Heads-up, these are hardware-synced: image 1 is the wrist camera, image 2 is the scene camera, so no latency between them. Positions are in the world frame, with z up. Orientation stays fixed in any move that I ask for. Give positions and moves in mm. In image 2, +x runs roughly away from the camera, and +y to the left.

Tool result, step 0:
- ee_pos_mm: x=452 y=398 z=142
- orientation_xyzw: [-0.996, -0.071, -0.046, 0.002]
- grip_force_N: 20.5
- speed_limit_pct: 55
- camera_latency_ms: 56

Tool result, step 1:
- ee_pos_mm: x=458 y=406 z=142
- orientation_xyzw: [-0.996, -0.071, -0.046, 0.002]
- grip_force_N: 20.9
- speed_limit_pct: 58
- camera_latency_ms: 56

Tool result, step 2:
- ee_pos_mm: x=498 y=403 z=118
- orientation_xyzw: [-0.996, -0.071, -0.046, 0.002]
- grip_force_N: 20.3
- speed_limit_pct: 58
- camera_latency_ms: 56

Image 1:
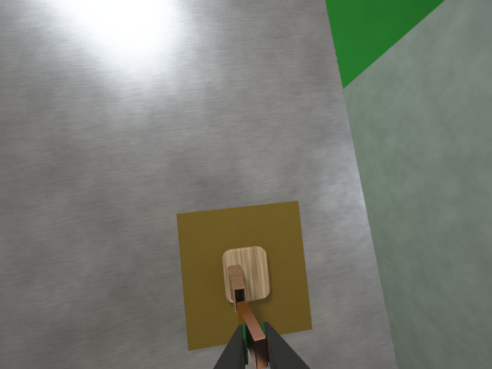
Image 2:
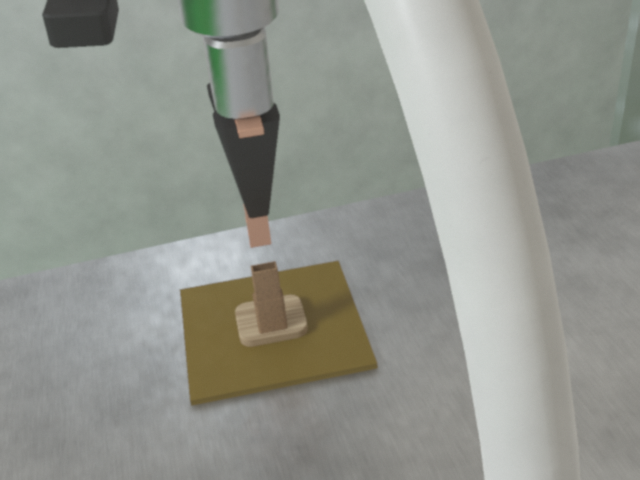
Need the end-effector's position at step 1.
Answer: x=458 y=406 z=142
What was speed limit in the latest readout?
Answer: 58%
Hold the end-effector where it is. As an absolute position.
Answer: x=498 y=403 z=118
